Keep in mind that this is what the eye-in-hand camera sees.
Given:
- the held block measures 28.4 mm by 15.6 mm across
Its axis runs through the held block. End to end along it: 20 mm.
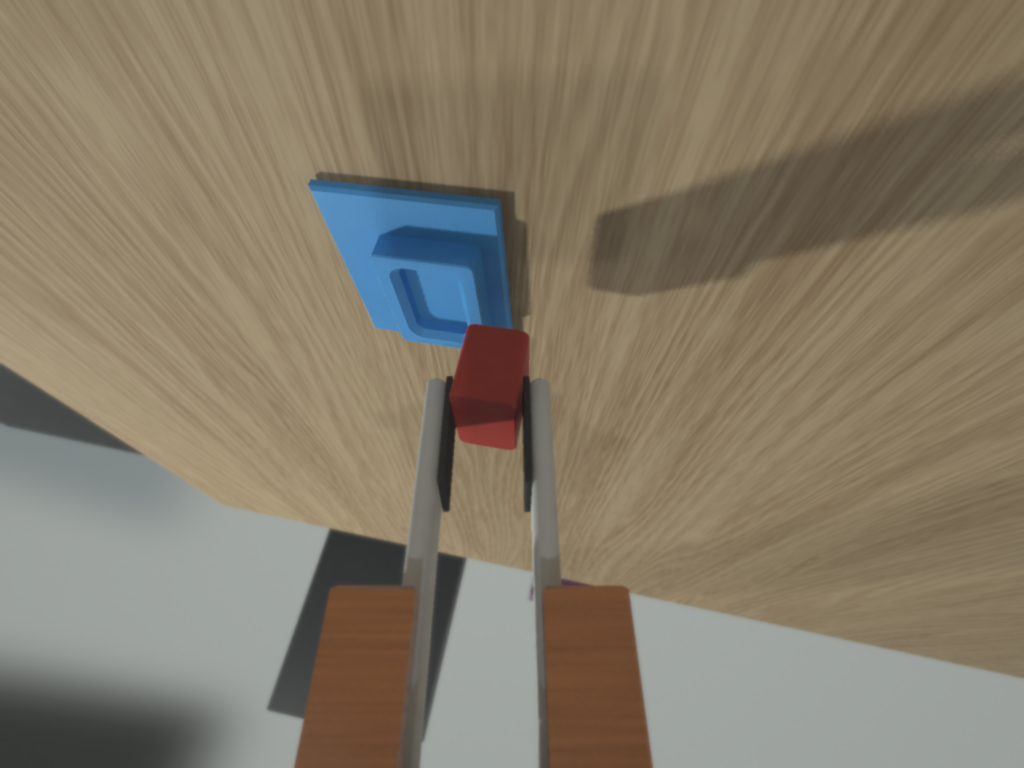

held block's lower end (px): (500, 356)
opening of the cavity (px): (433, 308)
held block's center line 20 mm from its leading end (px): (484, 425)
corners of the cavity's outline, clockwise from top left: (394, 272), (454, 279), (467, 340), (416, 333)
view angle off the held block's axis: 60 degrees
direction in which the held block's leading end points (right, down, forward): [0.18, -0.87, 0.46]
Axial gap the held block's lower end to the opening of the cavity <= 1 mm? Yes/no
no
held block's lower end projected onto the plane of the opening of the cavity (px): (510, 315)
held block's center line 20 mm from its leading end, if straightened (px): (483, 425)
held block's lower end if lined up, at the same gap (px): (420, 348)
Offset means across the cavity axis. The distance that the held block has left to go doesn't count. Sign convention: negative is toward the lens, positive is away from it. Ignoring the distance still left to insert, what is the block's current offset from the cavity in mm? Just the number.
-8.1
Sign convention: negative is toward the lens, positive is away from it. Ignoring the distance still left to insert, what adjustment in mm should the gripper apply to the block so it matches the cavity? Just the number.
8.1
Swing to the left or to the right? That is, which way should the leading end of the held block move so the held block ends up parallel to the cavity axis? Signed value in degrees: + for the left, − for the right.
-1
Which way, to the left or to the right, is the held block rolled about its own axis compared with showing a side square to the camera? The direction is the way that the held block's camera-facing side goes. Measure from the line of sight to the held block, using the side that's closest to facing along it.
left
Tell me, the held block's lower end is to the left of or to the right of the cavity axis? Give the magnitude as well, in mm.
right, 20.9 mm
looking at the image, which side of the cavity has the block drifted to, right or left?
right
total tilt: 1 degree
